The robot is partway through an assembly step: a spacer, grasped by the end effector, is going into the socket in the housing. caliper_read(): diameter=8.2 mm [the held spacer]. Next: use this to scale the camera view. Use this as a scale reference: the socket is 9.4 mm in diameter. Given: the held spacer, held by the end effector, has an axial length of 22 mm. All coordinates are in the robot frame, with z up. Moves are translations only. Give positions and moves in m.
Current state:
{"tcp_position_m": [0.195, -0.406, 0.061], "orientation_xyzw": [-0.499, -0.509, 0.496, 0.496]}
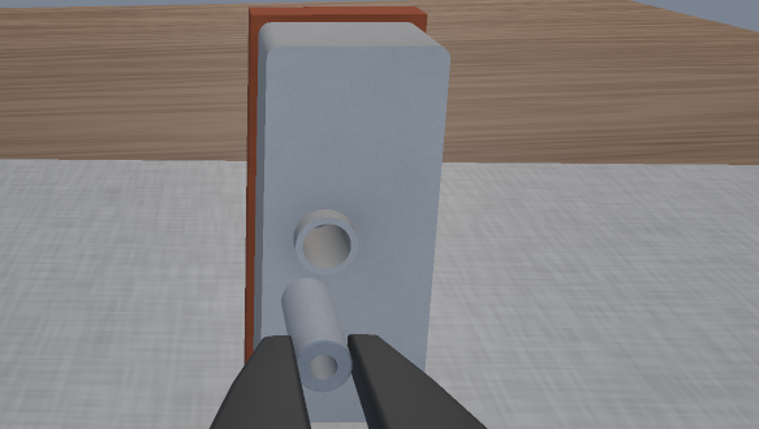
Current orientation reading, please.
[-0.499, -0.509, 0.496, 0.496]
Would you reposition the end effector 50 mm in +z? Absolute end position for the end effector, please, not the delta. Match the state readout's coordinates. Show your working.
Now at [0.195, -0.406, 0.061]
Move by [0.000, 0.000, 0.050]
x: 0.195 + 0.000 = 0.195
y: -0.406 + 0.000 = -0.406
z: 0.061 + 0.050 = 0.111
=> [0.195, -0.406, 0.111]
